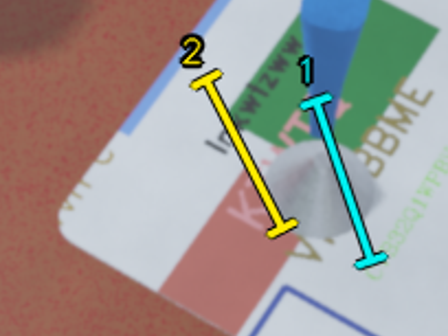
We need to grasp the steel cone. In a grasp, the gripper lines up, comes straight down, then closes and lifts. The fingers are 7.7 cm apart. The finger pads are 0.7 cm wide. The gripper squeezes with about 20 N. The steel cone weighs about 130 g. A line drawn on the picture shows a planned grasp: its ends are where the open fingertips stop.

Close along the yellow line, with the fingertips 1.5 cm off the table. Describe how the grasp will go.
The fingers miss it, and close on air.
